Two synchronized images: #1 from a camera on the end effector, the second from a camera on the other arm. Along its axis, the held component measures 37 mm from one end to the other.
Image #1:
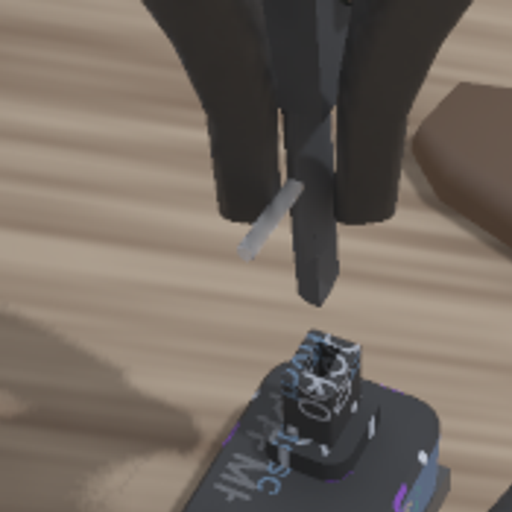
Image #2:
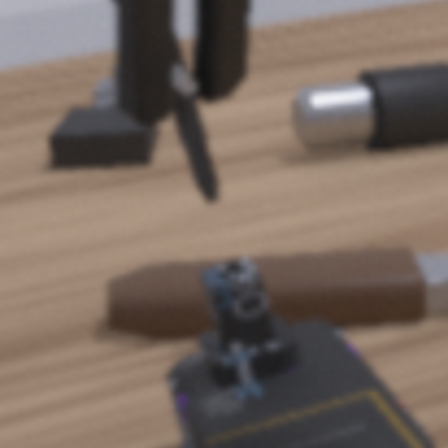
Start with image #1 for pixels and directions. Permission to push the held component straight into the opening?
Not yet. Turn the held component 3° counterclockwise, as seen from its back end. Then guide it straight in.
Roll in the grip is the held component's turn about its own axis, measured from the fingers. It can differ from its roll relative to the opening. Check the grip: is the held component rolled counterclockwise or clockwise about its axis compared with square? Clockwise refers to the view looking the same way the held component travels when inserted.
Clockwise
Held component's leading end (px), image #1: (319, 298)
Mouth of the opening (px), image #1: (321, 359)
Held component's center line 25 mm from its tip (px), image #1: (302, 45)
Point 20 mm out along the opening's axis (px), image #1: (316, 188)
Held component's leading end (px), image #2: (211, 200)
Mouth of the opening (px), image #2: (229, 271)
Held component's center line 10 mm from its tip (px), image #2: (184, 109)
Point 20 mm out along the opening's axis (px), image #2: (183, 87)
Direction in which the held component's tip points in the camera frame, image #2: [0.28, 0.89, 0.37]
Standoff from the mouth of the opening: 7.9 mm
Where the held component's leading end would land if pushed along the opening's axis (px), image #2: (229, 271)
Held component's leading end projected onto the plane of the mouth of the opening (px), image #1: (320, 359)
